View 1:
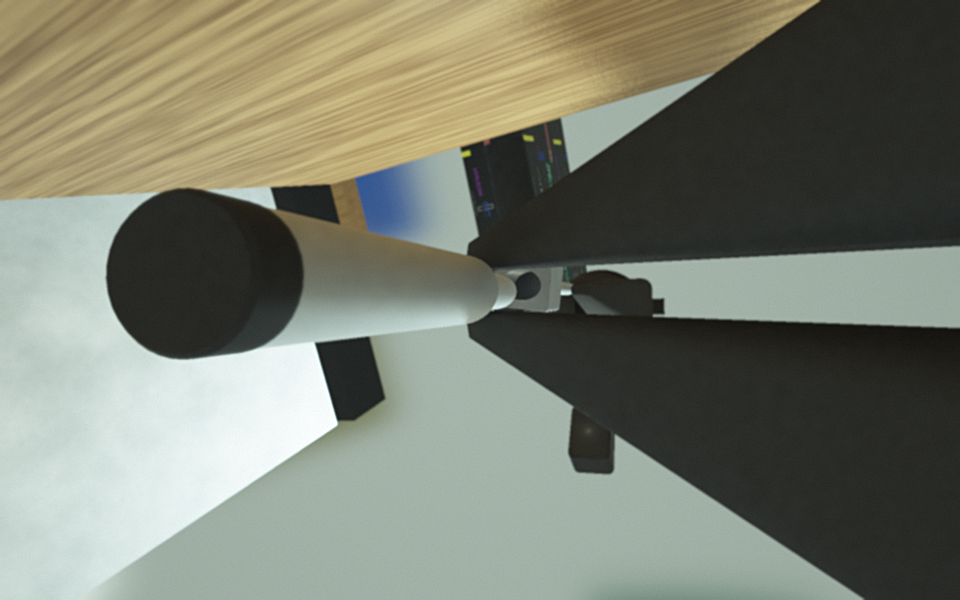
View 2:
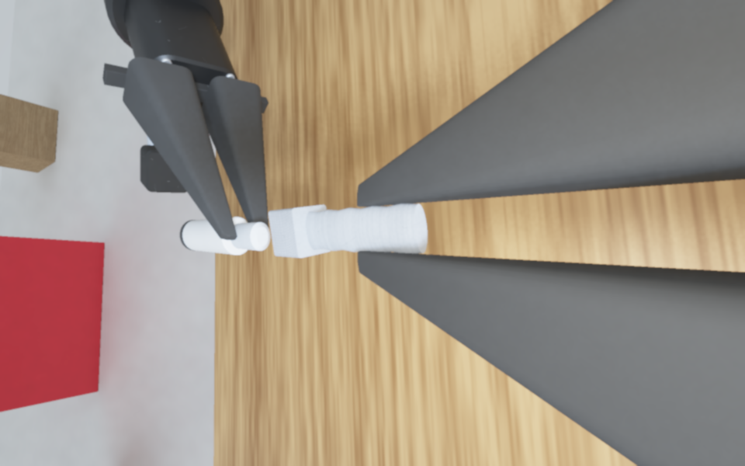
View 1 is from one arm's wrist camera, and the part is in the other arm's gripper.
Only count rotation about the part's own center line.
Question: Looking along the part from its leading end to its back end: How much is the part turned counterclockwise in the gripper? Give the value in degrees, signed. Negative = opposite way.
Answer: -7.8

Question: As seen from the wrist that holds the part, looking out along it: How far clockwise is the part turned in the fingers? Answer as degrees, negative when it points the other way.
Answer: -7.8

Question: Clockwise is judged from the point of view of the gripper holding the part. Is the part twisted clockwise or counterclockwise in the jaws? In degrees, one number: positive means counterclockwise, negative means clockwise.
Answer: 7.8

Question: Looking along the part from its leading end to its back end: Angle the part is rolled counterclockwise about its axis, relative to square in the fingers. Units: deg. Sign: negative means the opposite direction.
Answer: -7.8
